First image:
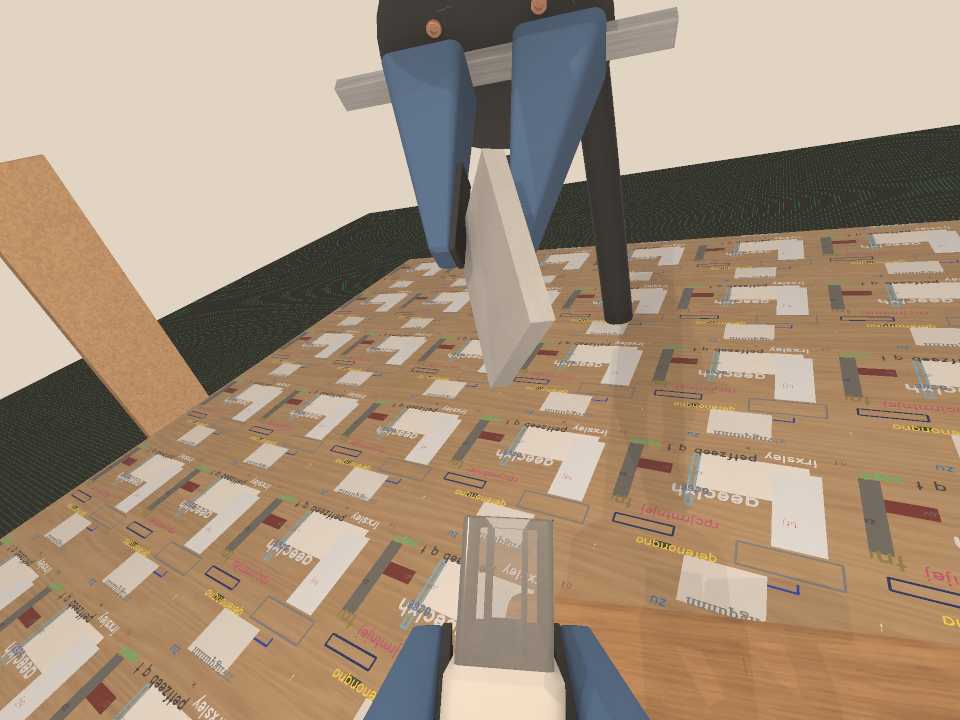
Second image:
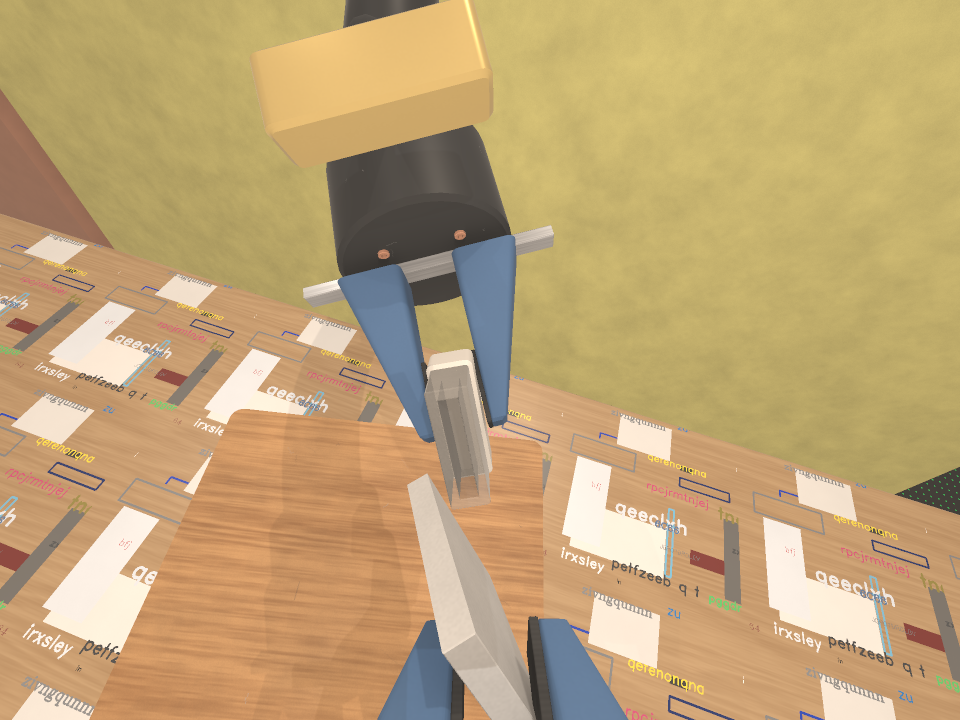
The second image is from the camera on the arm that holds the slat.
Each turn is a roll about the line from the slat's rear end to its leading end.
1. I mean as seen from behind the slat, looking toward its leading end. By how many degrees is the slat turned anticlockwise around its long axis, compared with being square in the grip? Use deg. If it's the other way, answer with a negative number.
26

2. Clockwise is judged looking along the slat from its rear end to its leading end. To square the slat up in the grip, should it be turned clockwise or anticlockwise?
Clockwise

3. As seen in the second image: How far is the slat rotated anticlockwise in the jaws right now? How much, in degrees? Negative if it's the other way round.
26
